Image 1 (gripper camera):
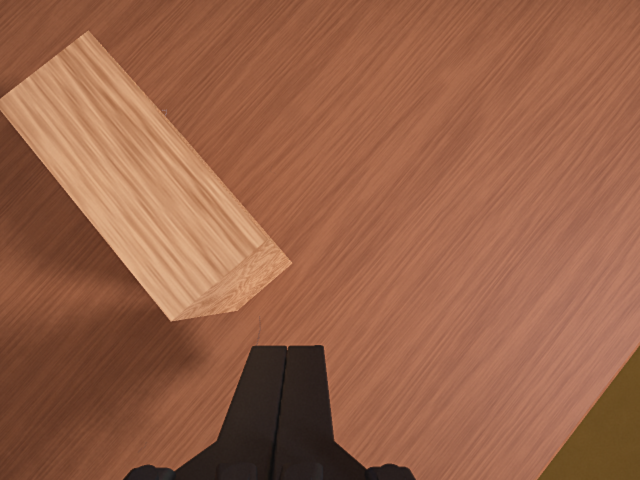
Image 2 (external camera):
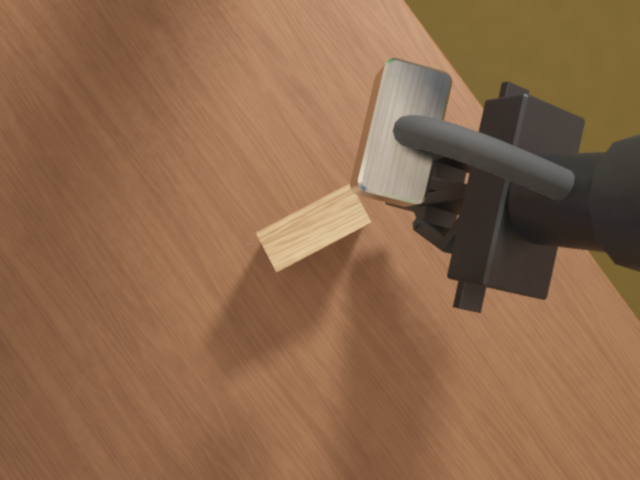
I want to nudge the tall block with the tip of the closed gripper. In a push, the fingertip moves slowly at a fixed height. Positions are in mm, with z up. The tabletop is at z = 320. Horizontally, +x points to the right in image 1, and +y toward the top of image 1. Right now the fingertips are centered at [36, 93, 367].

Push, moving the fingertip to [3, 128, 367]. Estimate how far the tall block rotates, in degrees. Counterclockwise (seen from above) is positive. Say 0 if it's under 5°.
-17
